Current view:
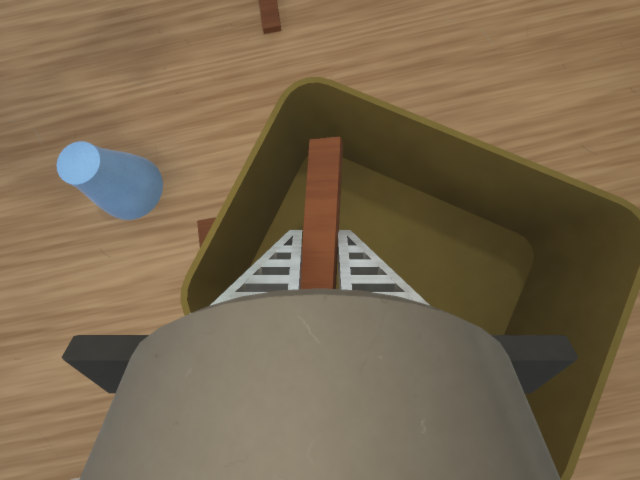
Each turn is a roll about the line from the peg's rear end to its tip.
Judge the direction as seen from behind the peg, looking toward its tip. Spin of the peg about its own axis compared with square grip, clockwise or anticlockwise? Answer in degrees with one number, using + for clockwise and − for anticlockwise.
-17
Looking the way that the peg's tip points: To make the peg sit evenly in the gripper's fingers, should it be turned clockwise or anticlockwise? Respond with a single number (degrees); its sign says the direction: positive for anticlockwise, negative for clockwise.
-17
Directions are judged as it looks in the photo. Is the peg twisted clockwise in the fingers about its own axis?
No
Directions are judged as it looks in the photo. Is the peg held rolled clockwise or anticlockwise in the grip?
Anticlockwise
